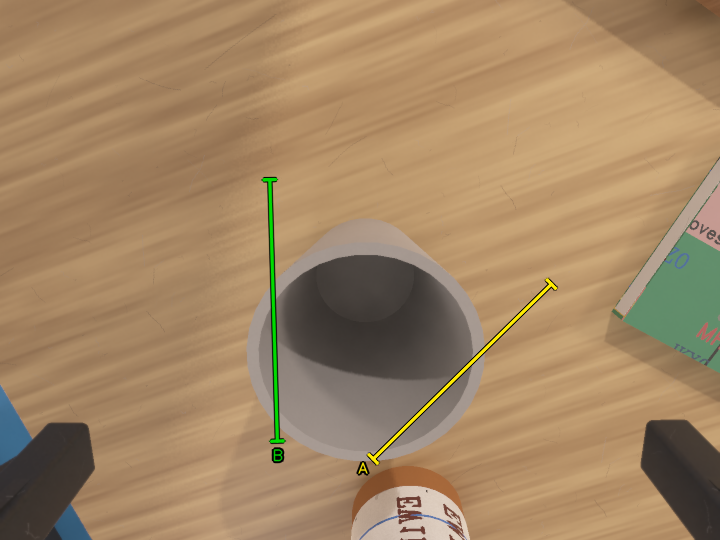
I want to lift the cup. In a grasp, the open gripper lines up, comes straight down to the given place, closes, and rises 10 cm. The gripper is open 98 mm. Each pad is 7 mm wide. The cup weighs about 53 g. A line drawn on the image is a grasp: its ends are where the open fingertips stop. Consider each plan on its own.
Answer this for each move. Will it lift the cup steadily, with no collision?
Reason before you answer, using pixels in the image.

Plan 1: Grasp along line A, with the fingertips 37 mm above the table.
Open fingertips: [373, 458] and [551, 284]
Way in: clear.
Between the pads: nothing. They close 8 mm to the side of it.
Answer: No.

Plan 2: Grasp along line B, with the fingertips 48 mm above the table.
Open fingertips: [277, 441] and [269, 179]
Way in: clear.
The fingers overlap it by 37 mm from their tips.
They meet a corner or a slope.
That's too steep for friction to hold.
Answer: No.
